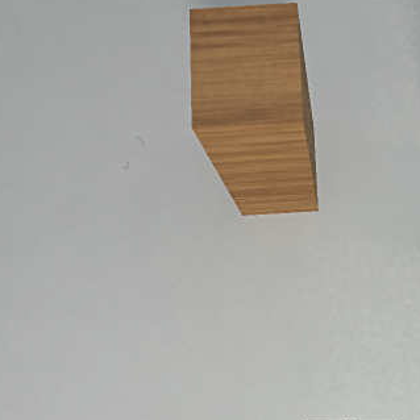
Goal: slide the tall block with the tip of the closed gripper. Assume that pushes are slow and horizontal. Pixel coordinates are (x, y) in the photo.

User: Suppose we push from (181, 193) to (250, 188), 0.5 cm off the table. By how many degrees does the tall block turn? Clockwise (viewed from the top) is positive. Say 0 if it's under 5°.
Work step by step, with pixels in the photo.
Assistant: In the photo, it goes mostly right.
The center of mass is at (265, 127). Projected to the push's height, it's at (277, 167).
The push's line passes below the center of mass.
Pushing right, below the center of mass, turns it counterclockwise.
Answer: -28
